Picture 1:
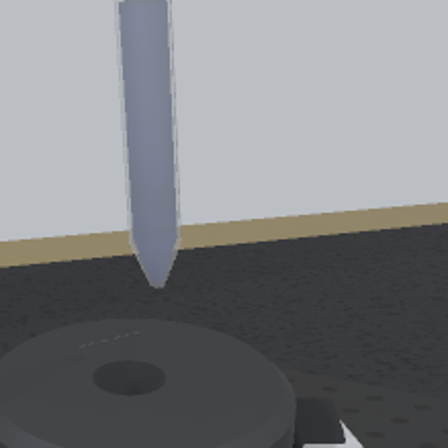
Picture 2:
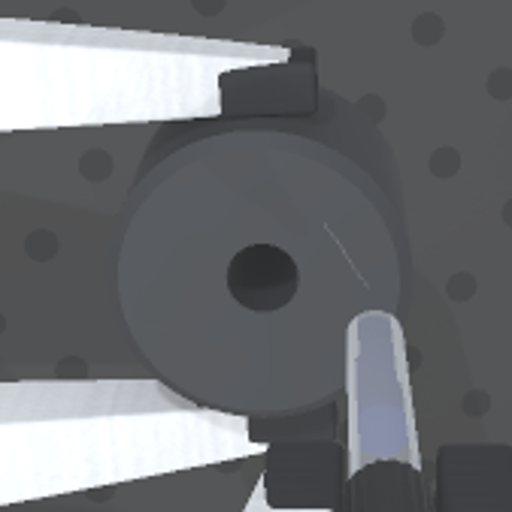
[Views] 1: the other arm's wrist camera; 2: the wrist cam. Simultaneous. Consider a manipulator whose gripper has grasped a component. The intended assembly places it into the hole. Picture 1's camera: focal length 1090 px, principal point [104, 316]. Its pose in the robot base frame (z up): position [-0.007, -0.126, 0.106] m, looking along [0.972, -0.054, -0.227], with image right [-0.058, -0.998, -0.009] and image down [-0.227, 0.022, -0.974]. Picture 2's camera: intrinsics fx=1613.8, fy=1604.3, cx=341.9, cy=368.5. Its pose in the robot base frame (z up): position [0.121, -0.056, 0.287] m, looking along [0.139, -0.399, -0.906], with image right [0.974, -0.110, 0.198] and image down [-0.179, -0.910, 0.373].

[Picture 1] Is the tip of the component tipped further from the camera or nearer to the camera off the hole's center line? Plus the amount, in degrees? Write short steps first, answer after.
If it were straight, the component would be seen about 67° from end-on
It's seen about 67° from end-on
Its back end leans 67 - 67 = 0°
So: 0°

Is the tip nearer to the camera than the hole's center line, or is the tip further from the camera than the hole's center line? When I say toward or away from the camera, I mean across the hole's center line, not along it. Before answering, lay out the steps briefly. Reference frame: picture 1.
Picture 1: tip at [157, 285], hole at [129, 377]
Picture 2: tip at [373, 321], hole at [262, 278]
Let g be the gap along the axis, d the offset away from picture 1's camera, and s the offset to the right in picture 1
s ≈ 4.1 mm
In picture 1 it looks 14.4 mm out along the axis: 0.88 g + 0.47 d - 0.01 s = 14.4
In picture 2 it looks 16.8 mm across the axis (right is positive): 0.99 d + 0.16 s = 16.8
Solving: g = 7.7 mm, d = 16.3 mm
So: Further
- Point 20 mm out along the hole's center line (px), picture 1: [130, 249]
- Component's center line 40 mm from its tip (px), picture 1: [143, 24]
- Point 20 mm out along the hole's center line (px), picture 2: [255, 328]
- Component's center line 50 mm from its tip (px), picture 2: [383, 452]
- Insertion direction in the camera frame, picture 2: [0.00, -0.40, 0.92]
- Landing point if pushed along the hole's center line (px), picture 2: [372, 302]
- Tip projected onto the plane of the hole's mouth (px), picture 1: [156, 329]

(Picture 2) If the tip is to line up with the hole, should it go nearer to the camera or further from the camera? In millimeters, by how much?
Nearer, 3.0 mm

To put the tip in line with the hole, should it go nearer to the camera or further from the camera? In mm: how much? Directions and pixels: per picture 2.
Nearer, 3.0 mm
